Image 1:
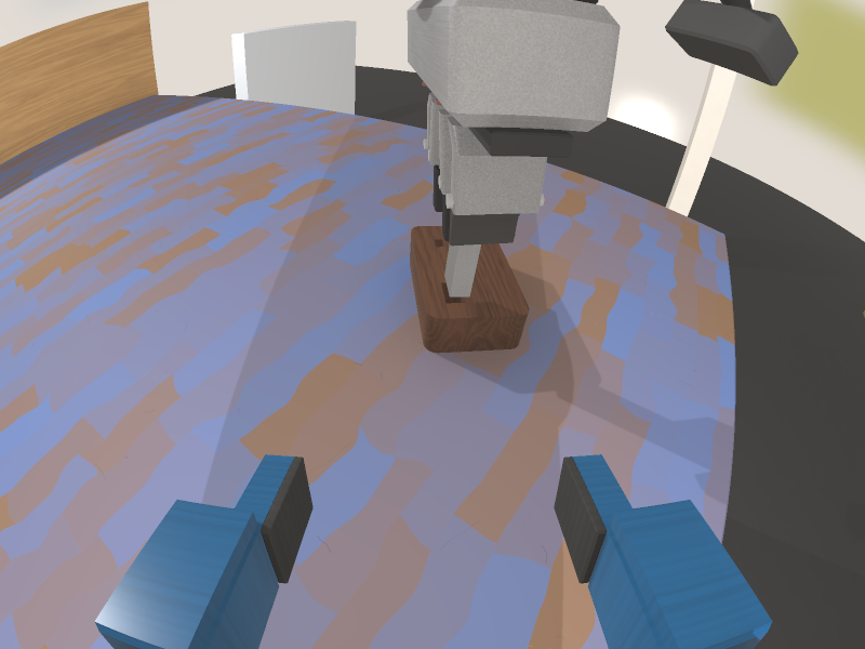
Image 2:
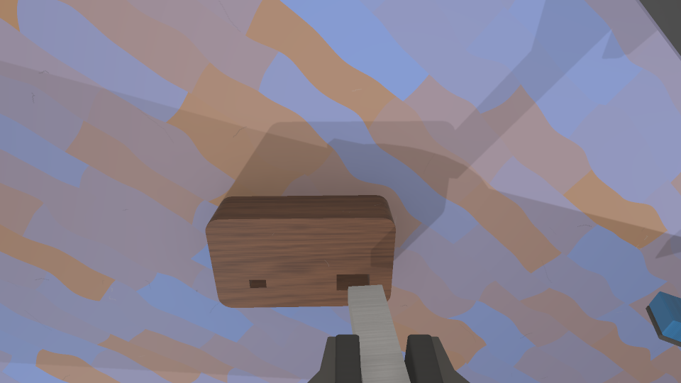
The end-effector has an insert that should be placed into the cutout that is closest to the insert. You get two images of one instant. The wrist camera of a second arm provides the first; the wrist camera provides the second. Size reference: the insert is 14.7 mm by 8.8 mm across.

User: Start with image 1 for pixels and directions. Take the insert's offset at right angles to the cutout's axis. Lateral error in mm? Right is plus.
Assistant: 1 mm

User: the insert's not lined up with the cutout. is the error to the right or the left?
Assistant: to the right

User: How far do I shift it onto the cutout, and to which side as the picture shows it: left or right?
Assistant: 1 mm to the left

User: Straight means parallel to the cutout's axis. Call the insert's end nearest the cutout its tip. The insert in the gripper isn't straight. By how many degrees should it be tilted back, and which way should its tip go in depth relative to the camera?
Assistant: 3°, tip toward the camera

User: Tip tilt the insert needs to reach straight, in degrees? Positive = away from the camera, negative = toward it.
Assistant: -3°

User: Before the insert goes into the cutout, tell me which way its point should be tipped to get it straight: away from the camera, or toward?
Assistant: Toward

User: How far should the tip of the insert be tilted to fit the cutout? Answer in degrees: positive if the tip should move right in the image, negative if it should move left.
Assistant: +2°

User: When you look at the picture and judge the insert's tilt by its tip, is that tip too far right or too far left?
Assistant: The tip is too far left.

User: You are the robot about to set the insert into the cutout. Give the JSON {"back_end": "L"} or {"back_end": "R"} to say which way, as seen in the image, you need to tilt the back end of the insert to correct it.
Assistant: {"back_end": "L"}

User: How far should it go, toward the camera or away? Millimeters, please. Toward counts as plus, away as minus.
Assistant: -5 mm
